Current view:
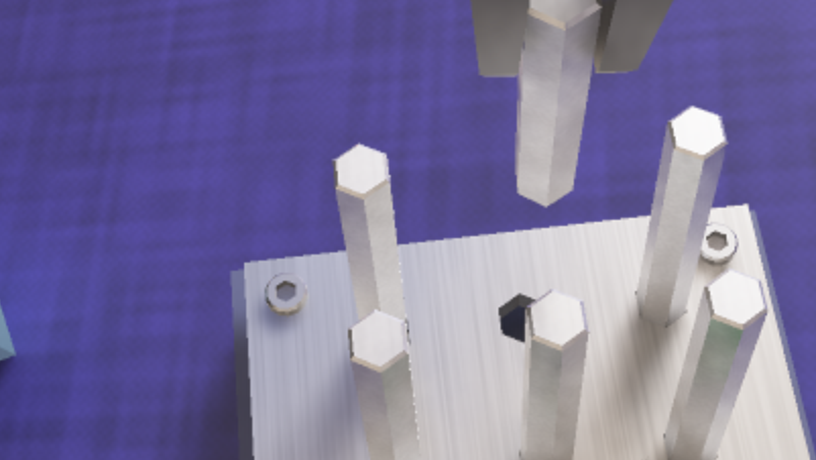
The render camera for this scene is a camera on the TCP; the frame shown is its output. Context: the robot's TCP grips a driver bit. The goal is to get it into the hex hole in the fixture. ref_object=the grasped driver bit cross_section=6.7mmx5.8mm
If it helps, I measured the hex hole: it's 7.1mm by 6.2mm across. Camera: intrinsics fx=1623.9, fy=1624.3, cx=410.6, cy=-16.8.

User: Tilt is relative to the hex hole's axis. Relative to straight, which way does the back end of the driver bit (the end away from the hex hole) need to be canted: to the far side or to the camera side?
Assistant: Far side
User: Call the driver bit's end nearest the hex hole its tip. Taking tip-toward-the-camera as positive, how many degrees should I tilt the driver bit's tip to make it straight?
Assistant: 12 degrees
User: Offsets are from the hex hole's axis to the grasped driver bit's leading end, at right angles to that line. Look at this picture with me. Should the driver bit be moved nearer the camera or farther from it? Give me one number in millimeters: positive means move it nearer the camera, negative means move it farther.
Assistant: -2 mm
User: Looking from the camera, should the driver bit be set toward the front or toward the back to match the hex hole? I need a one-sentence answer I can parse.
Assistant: It should be set toward the back.
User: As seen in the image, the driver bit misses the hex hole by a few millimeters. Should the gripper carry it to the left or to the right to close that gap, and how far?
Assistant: To the left, 2 mm
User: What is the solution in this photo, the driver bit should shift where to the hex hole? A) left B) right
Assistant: A
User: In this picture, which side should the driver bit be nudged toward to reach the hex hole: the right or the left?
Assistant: It should be nudged toward the left.
